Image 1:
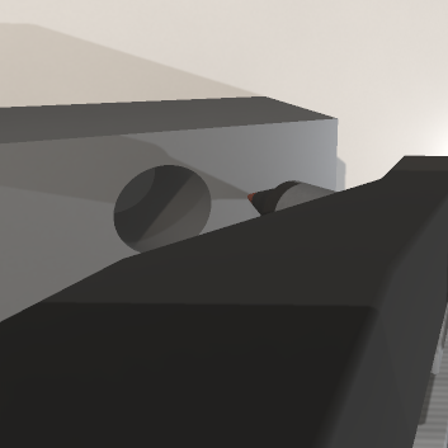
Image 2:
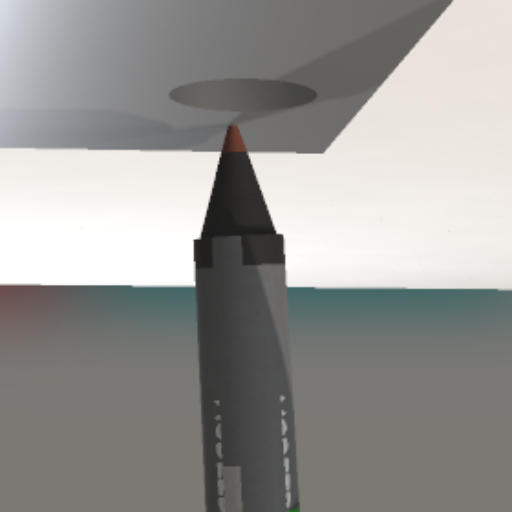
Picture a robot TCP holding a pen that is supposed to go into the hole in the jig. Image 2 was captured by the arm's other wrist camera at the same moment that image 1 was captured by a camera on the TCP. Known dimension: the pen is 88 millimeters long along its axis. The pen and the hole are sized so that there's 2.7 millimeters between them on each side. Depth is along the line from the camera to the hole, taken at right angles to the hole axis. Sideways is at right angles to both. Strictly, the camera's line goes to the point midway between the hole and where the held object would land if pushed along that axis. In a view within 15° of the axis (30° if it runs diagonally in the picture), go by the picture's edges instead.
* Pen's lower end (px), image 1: (249, 196)
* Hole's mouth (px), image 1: (164, 210)
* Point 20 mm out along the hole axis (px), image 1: (215, 243)
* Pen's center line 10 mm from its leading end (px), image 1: (279, 206)
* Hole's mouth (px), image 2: (243, 95)
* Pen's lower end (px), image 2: (232, 125)
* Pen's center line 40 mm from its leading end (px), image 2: (250, 470)
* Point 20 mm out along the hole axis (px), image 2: (242, 281)
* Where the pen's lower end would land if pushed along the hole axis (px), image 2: (232, 123)
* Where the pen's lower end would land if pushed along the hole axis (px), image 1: (249, 196)
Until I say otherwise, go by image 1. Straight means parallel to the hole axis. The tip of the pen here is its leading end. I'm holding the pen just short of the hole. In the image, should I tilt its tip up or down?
Up
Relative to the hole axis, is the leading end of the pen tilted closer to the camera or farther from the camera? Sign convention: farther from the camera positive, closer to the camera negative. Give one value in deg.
-1
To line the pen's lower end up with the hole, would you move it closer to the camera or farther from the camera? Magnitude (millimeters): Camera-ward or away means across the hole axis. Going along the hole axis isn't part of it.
Closer, 12.1 mm
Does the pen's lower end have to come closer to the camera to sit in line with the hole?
Yes
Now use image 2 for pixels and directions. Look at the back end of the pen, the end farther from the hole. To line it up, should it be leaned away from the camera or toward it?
Toward it
